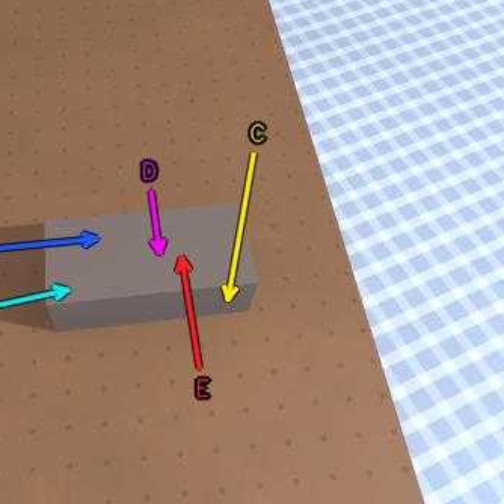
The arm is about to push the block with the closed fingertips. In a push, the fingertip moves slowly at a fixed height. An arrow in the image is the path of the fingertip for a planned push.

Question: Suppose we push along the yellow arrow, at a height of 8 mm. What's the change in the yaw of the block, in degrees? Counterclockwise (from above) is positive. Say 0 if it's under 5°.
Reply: -41
